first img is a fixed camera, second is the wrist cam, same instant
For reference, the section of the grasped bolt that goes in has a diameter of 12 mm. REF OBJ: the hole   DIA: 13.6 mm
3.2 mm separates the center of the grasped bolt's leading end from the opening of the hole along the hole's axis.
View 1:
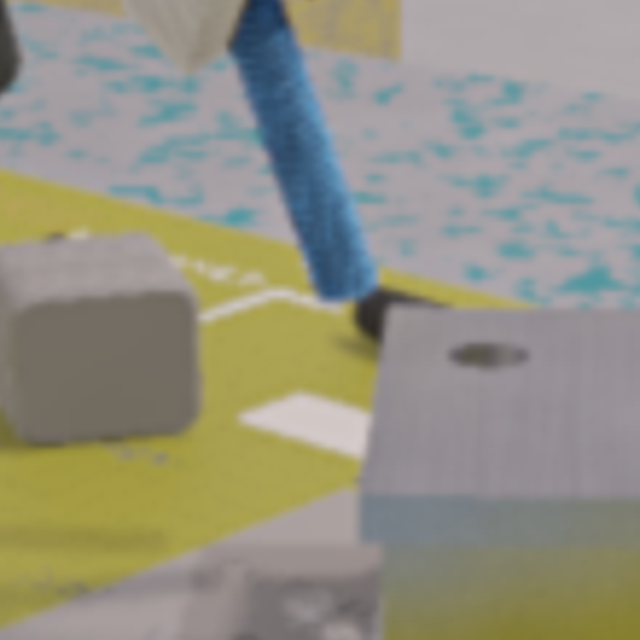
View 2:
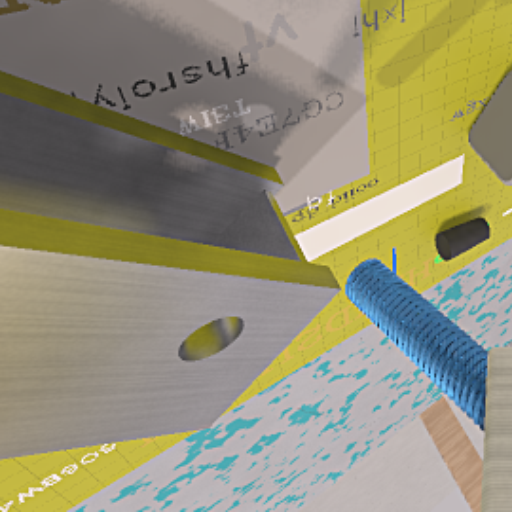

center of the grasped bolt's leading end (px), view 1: (348, 289)
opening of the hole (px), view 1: (488, 355)
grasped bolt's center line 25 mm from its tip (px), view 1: (303, 160)
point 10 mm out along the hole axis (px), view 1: (488, 297)
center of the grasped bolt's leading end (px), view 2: (363, 278)
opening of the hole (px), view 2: (212, 338)
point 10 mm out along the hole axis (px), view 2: (226, 377)
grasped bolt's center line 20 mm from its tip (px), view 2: (411, 321)
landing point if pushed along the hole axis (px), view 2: (358, 269)
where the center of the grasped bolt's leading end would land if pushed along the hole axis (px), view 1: (348, 307)
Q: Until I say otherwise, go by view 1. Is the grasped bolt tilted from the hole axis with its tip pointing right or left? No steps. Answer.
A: right
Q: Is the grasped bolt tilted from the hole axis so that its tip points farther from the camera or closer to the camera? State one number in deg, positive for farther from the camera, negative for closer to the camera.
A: +7
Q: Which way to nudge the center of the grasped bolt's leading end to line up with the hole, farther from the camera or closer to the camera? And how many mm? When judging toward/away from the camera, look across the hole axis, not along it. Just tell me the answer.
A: 26 mm closer
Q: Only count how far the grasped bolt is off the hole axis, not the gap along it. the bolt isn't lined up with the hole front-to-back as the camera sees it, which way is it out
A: back, away from the camera
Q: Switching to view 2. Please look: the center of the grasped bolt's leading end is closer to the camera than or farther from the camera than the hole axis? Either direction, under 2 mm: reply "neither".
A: farther
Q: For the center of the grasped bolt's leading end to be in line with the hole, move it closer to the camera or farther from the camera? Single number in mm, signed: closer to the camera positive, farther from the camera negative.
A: +8
